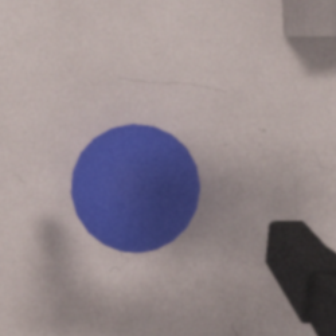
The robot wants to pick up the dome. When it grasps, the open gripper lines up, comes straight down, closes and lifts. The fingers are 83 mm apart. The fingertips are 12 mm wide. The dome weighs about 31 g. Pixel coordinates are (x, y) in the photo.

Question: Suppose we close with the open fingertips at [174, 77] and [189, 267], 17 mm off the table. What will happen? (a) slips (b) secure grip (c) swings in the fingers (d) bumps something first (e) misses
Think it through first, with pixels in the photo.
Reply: Way in: clear.
The fingers overlap it by 9 mm from their tips.
They meet a corner or a slope.
That's too steep for friction to hold.
Answer: a
